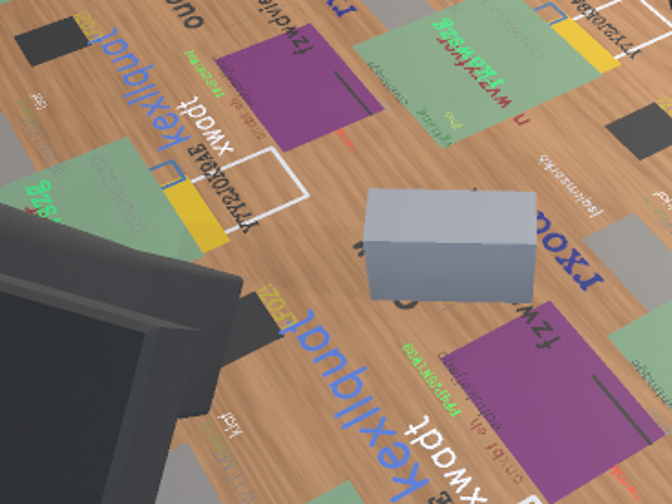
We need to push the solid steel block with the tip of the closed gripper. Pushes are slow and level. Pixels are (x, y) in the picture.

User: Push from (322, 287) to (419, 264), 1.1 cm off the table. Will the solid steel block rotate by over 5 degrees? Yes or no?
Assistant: No
